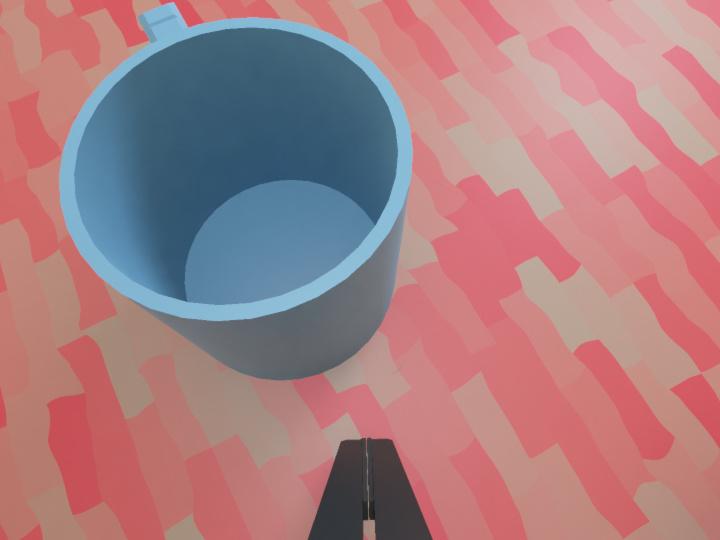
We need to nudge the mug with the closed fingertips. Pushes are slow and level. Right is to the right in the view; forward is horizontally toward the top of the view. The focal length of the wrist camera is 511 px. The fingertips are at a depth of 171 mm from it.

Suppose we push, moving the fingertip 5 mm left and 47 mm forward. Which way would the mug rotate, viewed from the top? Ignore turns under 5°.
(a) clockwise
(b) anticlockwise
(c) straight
b

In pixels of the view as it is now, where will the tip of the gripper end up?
(353, 311)

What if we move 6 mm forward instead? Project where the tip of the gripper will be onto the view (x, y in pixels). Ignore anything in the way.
(366, 426)
